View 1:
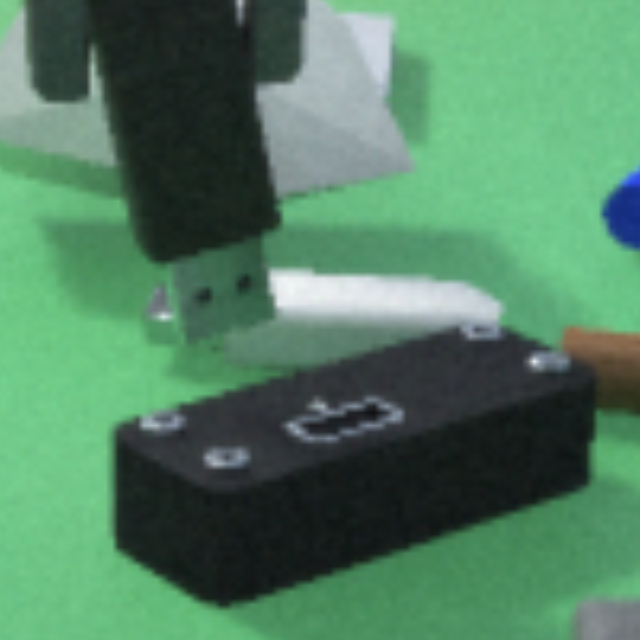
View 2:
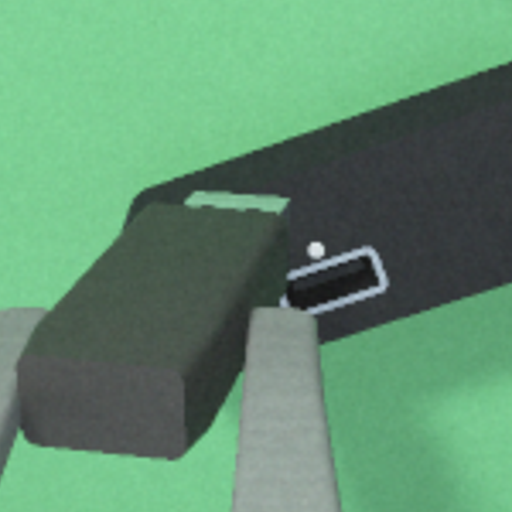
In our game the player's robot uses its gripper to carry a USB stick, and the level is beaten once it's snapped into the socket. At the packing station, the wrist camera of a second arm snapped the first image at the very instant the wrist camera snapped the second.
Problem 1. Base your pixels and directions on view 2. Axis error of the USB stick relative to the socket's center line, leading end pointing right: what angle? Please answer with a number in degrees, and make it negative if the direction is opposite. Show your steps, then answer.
Leading end at (242, 211)
50 mm back along its center line: (103, 404)
If it were straight, that would be at (215, 423)
The difference has a component of 113.8 px left
At about 11.53 px/mm, that's 113.8 / 11.53 = 9.9 mm
Its back end leans asin(9.9 / 50) = 11° that way, so its leading end points right
Final answer: 11
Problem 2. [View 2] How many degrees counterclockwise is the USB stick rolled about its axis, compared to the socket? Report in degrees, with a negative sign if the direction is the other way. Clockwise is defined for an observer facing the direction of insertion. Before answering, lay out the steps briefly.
Across its leading end, its midline runs from (194, 208) to (291, 215)
Matched to the socket, that would run from (197, 224) to (288, 198)
So it's rolled about 20° clockwise
Final answer: -20
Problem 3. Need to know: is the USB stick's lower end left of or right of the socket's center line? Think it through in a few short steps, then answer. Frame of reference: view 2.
Leading end at (242, 211), socket at (330, 284)
Gap along the axis ≈ 8.3 mm
Pushed straight in, it lands at (245, 187)
Its miss has a component of 88.8 px left
Scale that way ≈ 7.82 px/mm
Offset = 88.8 / 7.82 = 11.4 mm
Final answer: left
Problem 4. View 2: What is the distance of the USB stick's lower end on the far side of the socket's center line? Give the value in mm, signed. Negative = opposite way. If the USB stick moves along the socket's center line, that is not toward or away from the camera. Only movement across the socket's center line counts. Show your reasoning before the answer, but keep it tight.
View 2: leading end at (242, 211), socket at (330, 284)
View 1: leading end at (227, 326), socket at (345, 421)
Let g be the gap along the axis, d the offset away from view 2's camera, and s the offset to the right in view 2
s ≈ -11.3 mm
In view 2 it looks -9.1 mm out along the axis: 0.42 g + 0.91 d + 0.07 s = -9.1
In view 1 it looks 11.3 mm out along the axis: 0.92 g - 0.38 d + 0.11 s = 11.3
Solving: g = 8.3 mm, d = -13.0 mm
Final answer: -13.0
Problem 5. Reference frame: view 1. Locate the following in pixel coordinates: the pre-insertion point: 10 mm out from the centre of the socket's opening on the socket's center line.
(347, 344)
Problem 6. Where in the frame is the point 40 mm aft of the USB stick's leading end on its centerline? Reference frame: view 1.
(162, 18)
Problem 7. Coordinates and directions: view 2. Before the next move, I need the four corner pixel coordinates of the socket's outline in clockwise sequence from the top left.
(279, 282), (369, 253), (381, 285), (292, 314)
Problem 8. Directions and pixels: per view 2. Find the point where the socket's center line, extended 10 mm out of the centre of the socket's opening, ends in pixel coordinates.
(331, 317)
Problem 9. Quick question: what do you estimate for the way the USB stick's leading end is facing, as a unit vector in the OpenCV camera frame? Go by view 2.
[0.20, -0.37, 0.91]
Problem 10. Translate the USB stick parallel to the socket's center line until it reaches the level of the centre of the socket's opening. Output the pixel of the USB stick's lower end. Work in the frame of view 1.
(227, 389)
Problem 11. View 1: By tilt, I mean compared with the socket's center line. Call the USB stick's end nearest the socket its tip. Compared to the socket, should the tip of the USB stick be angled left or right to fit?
Left.
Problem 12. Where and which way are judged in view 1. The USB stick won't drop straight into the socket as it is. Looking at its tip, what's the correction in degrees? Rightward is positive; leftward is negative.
-11°
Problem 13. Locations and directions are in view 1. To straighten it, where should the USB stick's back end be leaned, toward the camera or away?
It should be leaned away from the camera.
